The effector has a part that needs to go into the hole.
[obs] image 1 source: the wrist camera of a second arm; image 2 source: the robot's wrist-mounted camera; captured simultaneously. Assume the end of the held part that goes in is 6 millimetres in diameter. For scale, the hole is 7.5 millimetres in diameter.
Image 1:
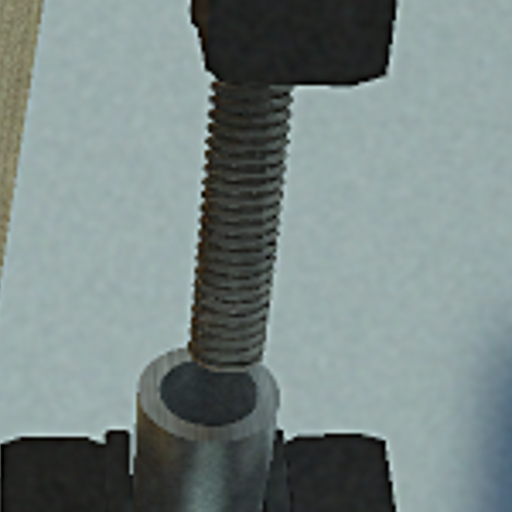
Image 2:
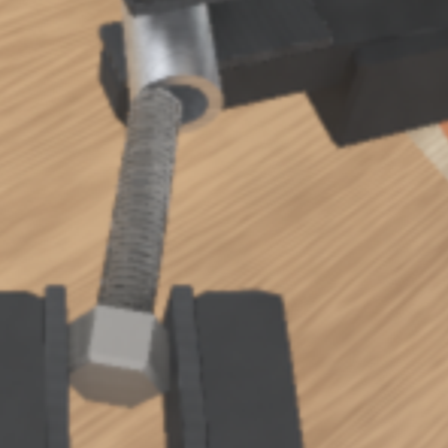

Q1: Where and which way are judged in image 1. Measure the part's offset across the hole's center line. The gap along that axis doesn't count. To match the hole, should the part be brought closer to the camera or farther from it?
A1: Closer

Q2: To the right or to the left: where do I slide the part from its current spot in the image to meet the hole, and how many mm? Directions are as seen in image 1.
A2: To the left, 0.9 mm

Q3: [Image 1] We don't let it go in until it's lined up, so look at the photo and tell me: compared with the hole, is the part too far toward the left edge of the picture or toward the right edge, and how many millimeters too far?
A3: Toward the right edge, 0.9 mm

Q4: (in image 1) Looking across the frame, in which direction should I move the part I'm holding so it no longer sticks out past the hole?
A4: To the left.

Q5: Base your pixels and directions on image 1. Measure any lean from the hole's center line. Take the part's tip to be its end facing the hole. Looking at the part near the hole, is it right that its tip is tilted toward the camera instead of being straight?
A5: Yes
